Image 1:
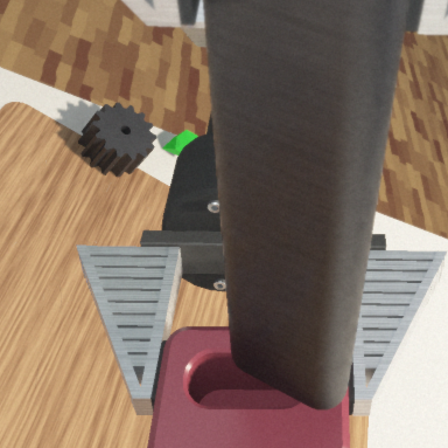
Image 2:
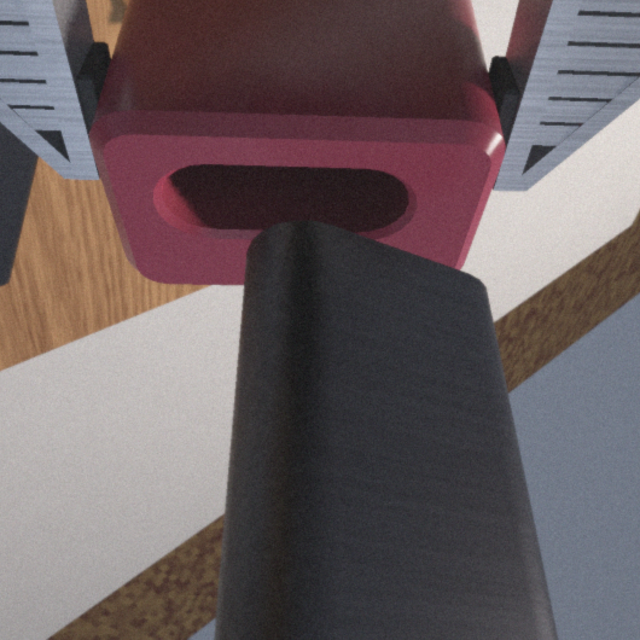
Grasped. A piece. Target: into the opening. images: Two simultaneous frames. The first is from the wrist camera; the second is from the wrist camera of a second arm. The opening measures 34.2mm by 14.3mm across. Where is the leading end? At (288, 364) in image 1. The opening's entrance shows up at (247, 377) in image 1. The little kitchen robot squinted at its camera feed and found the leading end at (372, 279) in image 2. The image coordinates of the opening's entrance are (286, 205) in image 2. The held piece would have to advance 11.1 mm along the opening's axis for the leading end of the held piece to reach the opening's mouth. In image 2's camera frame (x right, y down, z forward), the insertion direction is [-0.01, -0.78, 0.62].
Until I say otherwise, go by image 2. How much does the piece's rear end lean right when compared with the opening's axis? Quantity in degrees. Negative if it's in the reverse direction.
0

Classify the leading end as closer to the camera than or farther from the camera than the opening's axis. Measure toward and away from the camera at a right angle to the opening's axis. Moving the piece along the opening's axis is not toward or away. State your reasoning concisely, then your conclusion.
Image 2: leading end at (372, 279), opening at (286, 205)
Image 1: leading end at (288, 364), opening at (247, 377)
Let g be the gap along the axis, d the offset away from image 2's camera, and s the offset to the right in image 2
s ≈ 11.4 mm
In image 2 it looks 9.1 mm out along the axis: 0.78 g + 0.62 d - 0.05 s = 9.1
In image 1 it looks 1.5 mm out along the axis: 0.35 g - 0.93 d - 0.1 s = 1.5
Solving: g = 11.3 mm, d = 1.4 mm
Answer: Farther

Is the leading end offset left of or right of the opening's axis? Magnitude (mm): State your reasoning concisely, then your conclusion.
Leading end at (372, 279), opening at (286, 205)
Gap along the axis ≈ 11.1 mm
Pushed straight in, it lands at (368, 211)
Its miss has a component of 82.2 px right
Scale that way ≈ 7.22 px/mm
Offset = 82.2 / 7.22 = 11.4 mm
Answer: Right, 11.4 mm

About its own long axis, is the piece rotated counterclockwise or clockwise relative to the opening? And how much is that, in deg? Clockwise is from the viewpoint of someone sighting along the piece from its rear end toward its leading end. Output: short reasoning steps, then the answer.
Across its leading end, its midline runs from (253, 241) to (474, 313)
Matched to the opening, that would run from (241, 277) to (500, 282)
So it's rolled about 26° clockwise
Answer: Clockwise, 26°

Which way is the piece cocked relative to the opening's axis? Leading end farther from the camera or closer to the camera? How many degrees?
Farther, 3°
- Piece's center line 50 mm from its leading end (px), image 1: (292, 259)
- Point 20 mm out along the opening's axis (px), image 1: (245, 347)
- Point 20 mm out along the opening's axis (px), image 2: (280, 336)
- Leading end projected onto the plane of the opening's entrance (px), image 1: (288, 380)
